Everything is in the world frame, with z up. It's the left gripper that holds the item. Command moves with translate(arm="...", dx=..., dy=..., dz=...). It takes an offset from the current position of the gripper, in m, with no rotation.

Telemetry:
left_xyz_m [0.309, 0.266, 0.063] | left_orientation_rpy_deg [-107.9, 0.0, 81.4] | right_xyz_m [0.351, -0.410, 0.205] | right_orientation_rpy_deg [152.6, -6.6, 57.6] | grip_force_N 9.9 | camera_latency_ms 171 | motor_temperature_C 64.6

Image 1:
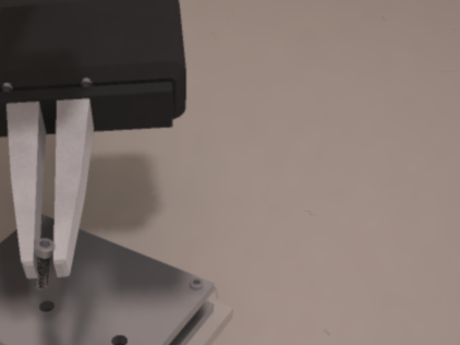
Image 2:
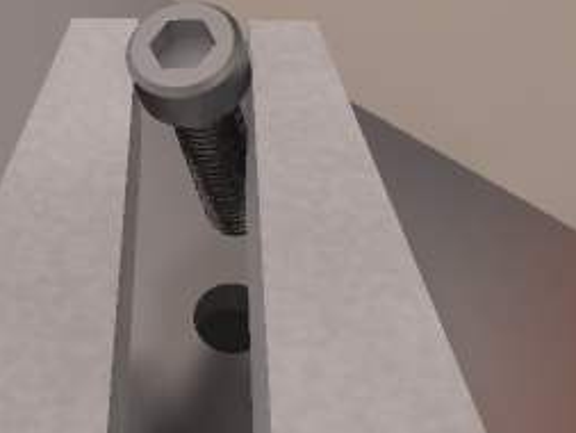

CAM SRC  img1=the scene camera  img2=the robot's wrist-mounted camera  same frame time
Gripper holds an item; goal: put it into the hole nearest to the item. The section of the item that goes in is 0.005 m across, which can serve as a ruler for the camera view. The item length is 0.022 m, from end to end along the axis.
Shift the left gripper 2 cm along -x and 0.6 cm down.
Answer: translate(arm="left", dx=-0.020, dy=0.000, dz=-0.006)
